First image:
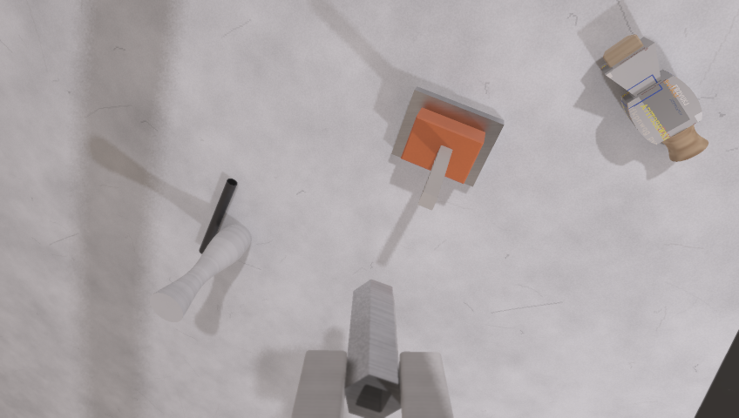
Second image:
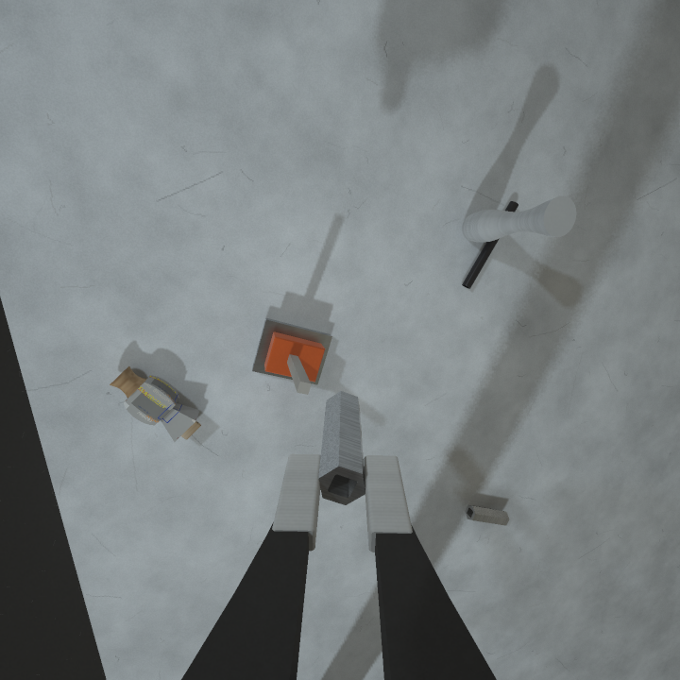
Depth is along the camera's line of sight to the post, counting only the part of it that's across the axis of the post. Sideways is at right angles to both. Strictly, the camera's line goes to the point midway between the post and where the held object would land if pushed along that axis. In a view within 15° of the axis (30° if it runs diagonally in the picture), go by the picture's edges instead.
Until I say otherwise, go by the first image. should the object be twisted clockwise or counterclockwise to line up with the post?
counterclockwise

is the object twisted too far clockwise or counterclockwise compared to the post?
clockwise

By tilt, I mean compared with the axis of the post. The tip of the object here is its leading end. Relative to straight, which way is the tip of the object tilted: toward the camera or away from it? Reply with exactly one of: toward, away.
away

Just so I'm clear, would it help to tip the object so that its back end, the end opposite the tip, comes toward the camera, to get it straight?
No

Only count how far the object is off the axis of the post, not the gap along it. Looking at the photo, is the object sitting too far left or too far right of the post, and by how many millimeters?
Too far left, 5.5 mm

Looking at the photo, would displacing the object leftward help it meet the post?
No

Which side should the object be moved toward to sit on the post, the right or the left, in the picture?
right

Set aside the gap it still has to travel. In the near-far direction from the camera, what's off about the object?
It's too far from the camera.

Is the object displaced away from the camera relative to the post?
Yes

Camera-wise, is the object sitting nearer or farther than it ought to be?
farther

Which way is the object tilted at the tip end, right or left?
Left
